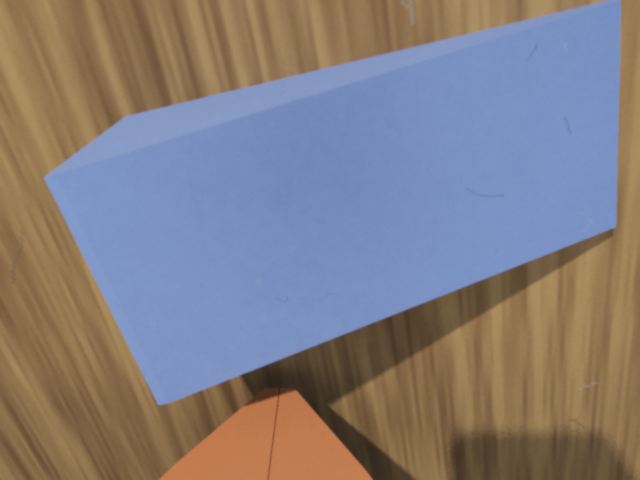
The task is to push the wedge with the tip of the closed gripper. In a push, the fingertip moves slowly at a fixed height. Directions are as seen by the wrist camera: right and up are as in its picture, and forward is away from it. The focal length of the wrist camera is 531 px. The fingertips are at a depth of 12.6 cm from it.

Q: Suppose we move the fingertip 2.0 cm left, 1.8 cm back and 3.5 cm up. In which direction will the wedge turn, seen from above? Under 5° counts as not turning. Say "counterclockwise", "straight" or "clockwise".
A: clockwise
